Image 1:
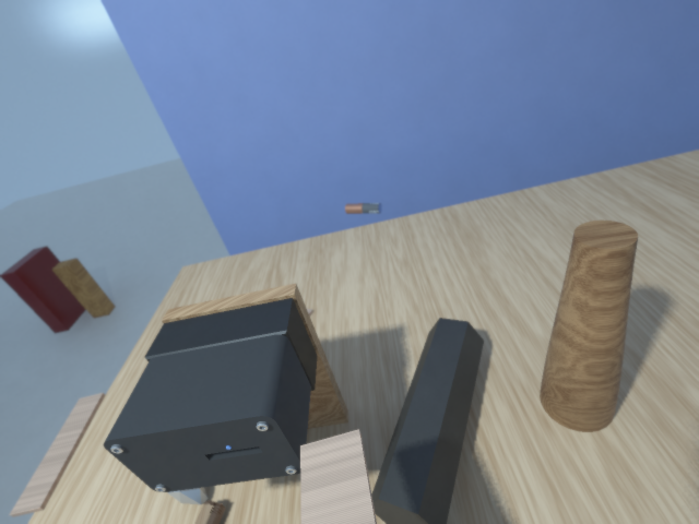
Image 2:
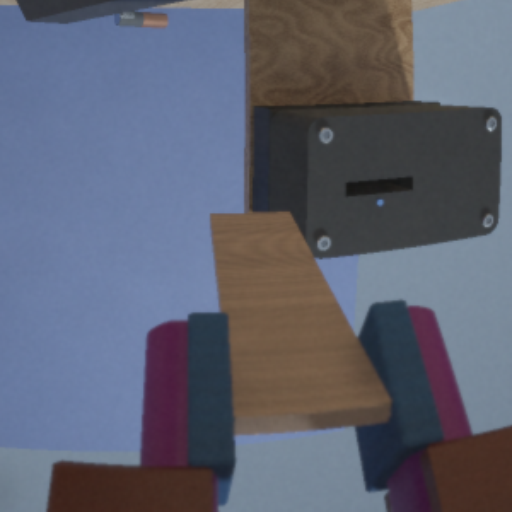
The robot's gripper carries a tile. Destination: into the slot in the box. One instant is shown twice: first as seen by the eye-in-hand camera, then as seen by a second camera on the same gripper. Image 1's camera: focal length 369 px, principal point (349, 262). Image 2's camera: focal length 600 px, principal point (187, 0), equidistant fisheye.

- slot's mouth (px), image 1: (233, 453)
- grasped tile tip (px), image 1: (331, 440)
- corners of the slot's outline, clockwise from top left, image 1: (204, 454), (258, 446), (262, 452), (209, 460)
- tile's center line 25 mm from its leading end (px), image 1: (337, 509)
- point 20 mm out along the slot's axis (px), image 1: (220, 507)
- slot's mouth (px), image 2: (380, 186)
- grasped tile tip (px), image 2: (249, 218)
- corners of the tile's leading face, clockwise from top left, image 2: (210, 213), (289, 211), (288, 223), (209, 225)
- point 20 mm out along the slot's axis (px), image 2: (410, 197)
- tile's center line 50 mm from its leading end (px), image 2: (273, 292)
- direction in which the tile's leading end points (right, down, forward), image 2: [0.00, 0.03, 1.00]
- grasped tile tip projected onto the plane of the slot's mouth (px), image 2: (246, 215)
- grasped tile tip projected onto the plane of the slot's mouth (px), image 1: (331, 430)
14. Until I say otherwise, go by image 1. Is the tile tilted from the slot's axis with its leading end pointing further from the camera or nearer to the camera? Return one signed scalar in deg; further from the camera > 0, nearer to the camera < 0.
+8
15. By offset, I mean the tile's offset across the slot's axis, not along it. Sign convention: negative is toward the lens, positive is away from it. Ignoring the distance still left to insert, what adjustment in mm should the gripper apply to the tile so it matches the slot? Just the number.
23.2
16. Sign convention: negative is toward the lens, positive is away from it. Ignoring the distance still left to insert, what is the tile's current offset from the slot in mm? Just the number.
-23.2
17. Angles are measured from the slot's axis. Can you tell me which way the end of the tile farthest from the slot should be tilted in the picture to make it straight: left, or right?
Left
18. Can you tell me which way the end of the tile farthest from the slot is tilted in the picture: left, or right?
Right
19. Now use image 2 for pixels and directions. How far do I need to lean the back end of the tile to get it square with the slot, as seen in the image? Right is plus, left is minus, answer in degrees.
8°
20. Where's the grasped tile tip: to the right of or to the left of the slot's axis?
left
